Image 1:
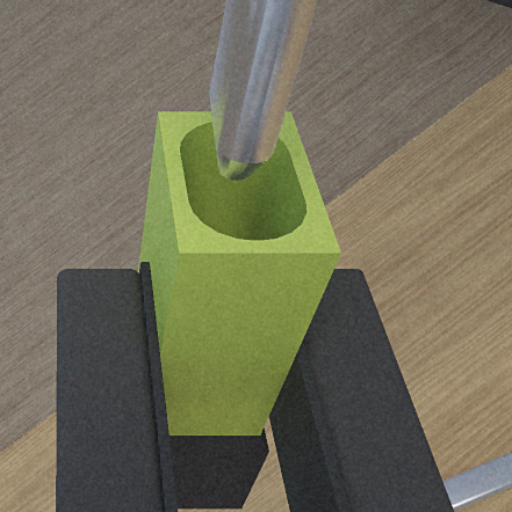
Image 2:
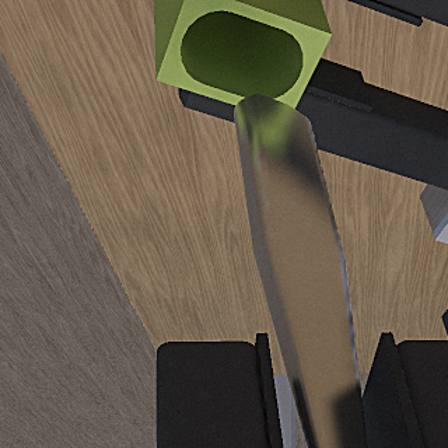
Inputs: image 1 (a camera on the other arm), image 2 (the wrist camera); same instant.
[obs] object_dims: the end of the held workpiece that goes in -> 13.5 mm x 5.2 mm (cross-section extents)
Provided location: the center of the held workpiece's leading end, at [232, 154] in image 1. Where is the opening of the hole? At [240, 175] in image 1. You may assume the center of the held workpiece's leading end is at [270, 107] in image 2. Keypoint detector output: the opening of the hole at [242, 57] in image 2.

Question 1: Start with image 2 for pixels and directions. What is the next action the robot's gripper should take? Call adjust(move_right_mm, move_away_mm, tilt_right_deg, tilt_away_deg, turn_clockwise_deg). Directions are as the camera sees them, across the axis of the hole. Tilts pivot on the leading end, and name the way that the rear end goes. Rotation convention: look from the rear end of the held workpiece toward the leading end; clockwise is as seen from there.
adjust(-3.0, -5.9, 0, 0, -3)
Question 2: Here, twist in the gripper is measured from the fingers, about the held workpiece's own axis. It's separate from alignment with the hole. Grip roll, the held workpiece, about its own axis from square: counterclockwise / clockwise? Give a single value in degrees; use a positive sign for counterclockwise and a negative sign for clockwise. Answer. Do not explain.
-21
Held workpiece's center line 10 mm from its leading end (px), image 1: [254, 58]
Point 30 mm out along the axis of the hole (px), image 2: [259, 159]
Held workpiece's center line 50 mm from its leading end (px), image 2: [311, 314]
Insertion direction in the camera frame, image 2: [-0.01, -0.77, 0.64]
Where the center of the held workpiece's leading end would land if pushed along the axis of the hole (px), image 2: [266, 85]
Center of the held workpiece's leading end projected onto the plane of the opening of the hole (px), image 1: [219, 210]
